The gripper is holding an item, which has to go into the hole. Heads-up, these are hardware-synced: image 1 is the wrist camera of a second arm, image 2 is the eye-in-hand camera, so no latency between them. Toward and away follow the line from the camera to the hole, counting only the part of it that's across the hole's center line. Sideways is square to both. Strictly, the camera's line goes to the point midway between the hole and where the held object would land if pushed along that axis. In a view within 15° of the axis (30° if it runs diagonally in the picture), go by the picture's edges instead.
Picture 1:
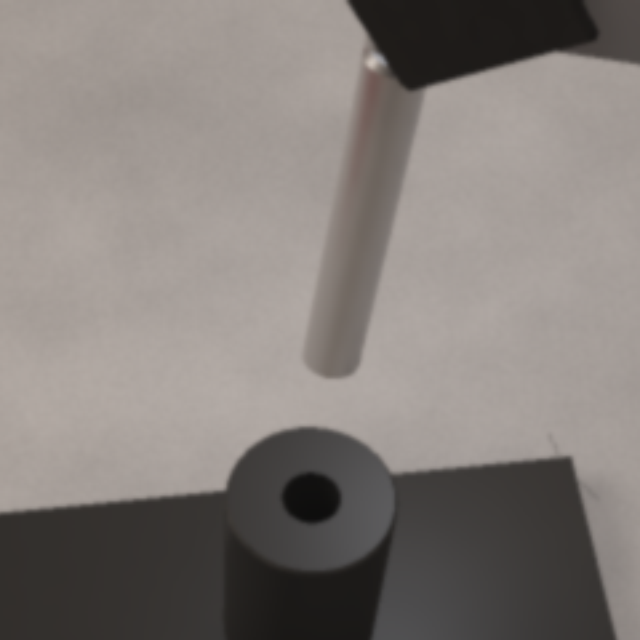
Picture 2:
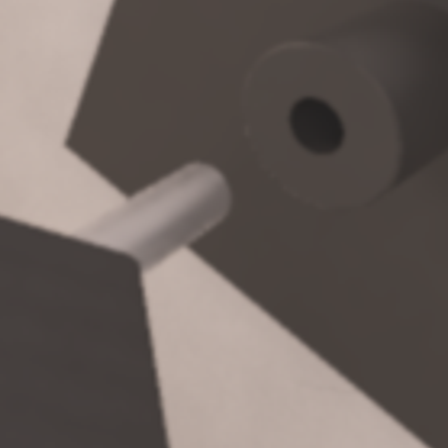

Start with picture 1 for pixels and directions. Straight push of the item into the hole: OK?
Not yet. Swing the item's back end 5° to the left and 10° nearer to the camera, pivoting on its leading end. Then slide it straight in.
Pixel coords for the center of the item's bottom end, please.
[330, 361]
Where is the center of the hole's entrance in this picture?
[311, 497]
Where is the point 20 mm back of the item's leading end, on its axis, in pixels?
[364, 205]
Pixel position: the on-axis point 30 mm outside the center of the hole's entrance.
[328, 342]
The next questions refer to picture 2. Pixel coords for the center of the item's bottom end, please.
[204, 191]
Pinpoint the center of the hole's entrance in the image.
[316, 126]
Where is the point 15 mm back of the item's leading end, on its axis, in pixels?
[146, 229]
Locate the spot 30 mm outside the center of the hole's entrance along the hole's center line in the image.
[186, 196]
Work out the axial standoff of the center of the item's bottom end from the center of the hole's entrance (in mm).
26.9
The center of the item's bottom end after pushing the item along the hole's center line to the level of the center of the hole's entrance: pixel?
[318, 129]
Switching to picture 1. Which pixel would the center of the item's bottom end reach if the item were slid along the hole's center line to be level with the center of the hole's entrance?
[315, 498]
